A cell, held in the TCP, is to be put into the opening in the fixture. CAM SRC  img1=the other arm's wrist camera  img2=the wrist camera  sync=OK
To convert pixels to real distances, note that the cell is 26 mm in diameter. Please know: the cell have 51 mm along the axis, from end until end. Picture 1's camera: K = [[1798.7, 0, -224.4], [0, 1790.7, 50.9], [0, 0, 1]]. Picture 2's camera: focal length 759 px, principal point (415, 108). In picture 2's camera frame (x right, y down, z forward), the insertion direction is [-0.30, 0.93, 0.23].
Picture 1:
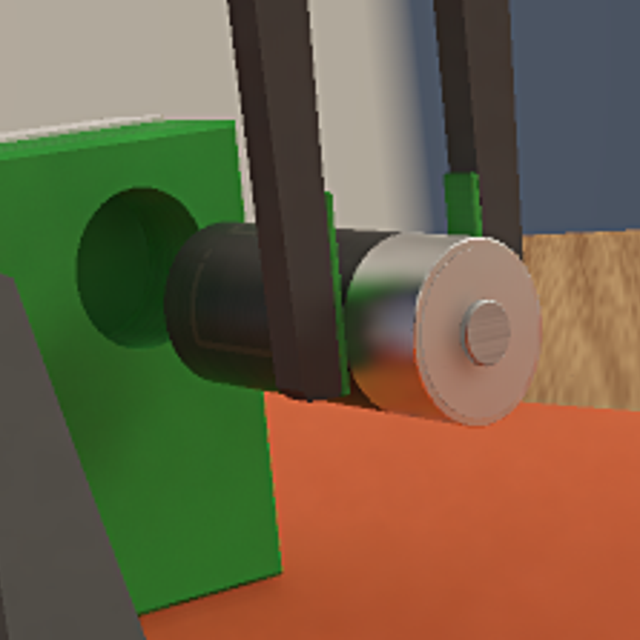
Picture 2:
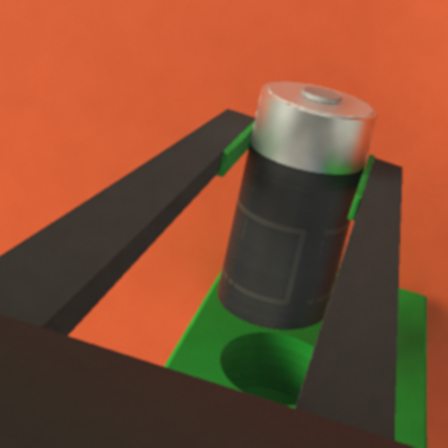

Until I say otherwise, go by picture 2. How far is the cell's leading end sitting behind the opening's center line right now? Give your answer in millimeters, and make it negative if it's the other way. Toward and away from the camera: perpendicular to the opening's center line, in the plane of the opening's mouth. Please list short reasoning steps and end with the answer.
Picture 2: tip at (273, 300), opening at (278, 366)
Picture 1: tip at (224, 301), opening at (142, 268)
Let g be the gap along the axis, d the offset away from picture 2's camera, and s the offset to the right in picture 2
s ≈ -5.6 mm
In picture 2 it looks 13.7 mm out along the axis: 0.83 g + 0.55 d + 0.01 s = 13.7
In picture 1 it looks 4.1 mm across the axis (down is positive): 0.97 d + 0.26 s = 4.1
Solving: g = 12.8 mm, d = 5.7 mm
So: +5.7
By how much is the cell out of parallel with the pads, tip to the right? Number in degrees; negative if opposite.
+4
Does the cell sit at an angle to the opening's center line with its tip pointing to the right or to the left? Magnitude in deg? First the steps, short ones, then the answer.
Tip at (273, 300)
50 mm back along its center line: (321, 98)
If it were straight, that would be at (331, 101)
The difference has a component of 10.7 px to the left
At about 4.58 px/mm, that's 10.7 / 4.58 = 2.3 mm
Its tail end leans asin(2.3 / 50) = 3° that way, so its tip points to the right
So: 3 degrees right
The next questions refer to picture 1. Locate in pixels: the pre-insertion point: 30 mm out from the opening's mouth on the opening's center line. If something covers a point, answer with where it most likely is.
(267, 280)
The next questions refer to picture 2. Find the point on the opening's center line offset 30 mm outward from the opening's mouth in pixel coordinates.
(313, 251)
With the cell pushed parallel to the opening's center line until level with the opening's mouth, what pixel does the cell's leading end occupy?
(259, 346)
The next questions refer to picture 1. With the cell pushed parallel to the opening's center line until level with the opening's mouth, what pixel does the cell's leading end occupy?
(173, 296)
